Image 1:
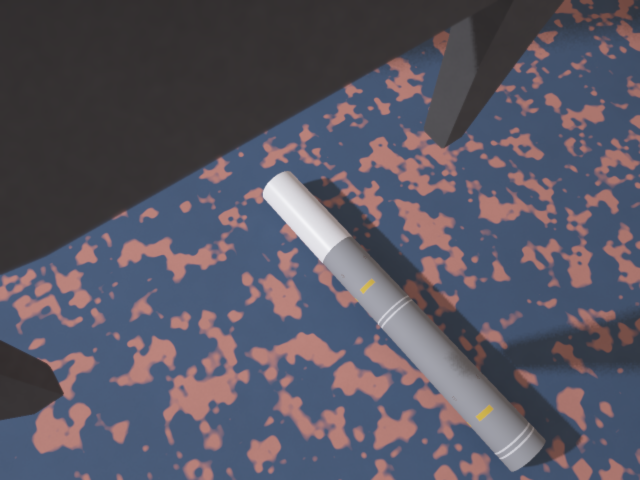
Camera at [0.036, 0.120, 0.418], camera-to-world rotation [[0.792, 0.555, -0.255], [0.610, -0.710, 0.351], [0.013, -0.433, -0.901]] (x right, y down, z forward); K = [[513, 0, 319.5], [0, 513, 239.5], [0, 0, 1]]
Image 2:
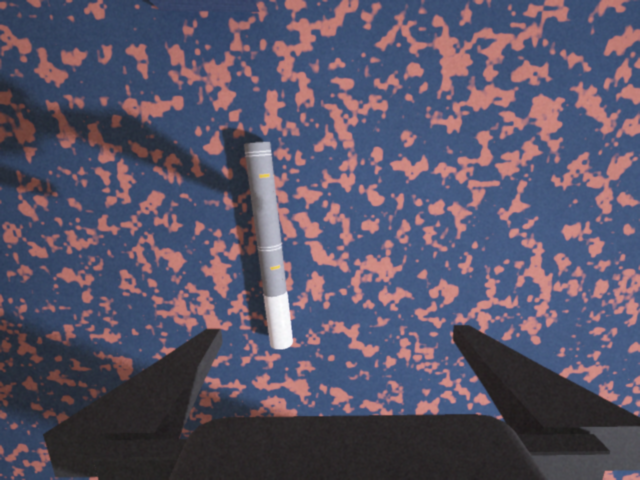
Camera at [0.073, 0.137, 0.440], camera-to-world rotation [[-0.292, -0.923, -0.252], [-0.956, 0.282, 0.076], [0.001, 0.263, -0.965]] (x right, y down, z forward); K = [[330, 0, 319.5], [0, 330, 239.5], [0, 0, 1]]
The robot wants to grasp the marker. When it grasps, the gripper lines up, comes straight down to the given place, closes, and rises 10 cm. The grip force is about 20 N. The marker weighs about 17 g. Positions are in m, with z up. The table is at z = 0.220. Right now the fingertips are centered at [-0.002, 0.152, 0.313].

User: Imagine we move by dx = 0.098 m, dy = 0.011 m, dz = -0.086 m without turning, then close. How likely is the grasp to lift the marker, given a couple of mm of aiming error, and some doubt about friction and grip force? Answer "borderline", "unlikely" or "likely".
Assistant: unlikely

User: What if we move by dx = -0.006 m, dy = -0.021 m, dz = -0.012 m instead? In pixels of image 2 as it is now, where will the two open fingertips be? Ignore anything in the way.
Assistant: [275, 319] and [488, 316]

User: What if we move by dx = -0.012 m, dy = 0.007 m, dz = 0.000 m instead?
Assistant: [216, 362] and [442, 359]

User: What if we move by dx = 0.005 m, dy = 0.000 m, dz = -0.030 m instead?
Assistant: [234, 296] and [428, 293]

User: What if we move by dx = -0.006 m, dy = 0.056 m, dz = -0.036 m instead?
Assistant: [150, 335] and [330, 332]

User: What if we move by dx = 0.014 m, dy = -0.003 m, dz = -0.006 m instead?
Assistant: [219, 298] and [448, 295]

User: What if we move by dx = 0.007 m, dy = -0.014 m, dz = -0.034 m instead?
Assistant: [260, 281] and [451, 279]

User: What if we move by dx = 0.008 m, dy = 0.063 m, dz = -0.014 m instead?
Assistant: [101, 339] and [308, 336]

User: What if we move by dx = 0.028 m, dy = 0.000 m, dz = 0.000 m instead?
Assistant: [196, 276] and [439, 273]
